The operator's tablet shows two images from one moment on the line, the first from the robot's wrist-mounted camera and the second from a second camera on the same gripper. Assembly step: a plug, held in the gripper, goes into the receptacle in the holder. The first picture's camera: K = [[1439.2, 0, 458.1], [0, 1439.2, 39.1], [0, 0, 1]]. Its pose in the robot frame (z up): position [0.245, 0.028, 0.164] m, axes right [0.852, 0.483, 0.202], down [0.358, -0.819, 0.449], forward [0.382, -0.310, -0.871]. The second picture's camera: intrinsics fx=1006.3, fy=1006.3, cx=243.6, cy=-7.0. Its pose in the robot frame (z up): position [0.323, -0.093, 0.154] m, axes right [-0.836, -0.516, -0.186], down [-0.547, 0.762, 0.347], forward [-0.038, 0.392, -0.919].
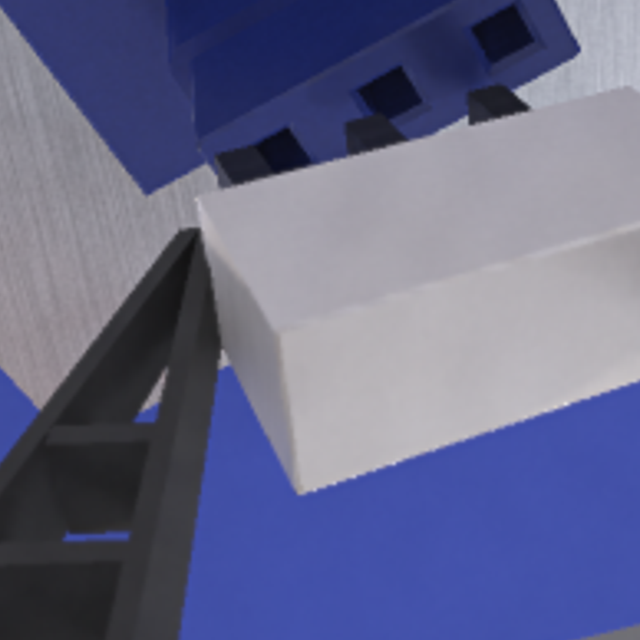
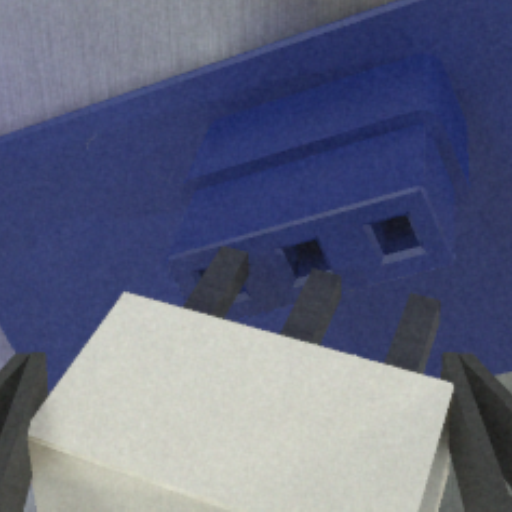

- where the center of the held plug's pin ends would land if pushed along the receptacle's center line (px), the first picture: [357, 110]
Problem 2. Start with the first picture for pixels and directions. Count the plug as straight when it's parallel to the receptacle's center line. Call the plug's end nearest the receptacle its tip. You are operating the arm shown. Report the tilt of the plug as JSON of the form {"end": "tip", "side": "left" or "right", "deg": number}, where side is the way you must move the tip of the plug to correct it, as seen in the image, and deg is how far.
{"end": "tip", "side": "right", "deg": 13}
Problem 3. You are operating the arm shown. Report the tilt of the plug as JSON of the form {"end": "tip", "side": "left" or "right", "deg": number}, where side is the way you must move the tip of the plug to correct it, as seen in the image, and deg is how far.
{"end": "tip", "side": "right", "deg": 13}
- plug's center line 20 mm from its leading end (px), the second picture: [266, 408]
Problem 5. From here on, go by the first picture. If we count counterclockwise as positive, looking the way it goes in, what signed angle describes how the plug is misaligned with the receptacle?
-24°
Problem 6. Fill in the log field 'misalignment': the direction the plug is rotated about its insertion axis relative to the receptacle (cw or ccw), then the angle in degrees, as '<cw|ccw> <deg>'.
cw 24
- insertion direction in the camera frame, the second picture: [0.19, -0.35, 0.92]
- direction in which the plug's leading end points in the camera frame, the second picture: [0.38, -0.42, 0.82]
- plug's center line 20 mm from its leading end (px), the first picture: [451, 231]
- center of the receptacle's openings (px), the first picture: [391, 99]
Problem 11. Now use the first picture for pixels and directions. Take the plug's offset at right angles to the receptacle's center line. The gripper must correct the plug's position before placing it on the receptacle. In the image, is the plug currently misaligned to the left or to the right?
To the left
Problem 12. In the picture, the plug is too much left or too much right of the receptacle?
Too much left
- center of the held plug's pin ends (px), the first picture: [364, 135]
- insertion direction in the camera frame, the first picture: [-0.20, -0.45, 0.87]
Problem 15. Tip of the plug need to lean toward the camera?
Yes
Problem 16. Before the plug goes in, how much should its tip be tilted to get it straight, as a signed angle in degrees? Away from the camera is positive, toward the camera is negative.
-4°
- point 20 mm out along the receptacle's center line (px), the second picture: [281, 372]
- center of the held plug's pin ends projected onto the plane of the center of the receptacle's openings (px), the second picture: [331, 260]
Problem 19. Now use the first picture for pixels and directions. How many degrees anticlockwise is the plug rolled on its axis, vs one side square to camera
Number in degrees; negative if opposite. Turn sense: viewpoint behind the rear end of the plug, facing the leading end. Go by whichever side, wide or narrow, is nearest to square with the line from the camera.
-32
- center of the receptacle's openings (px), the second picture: [305, 262]
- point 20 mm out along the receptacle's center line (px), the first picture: [431, 218]
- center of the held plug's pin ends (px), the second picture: [326, 283]
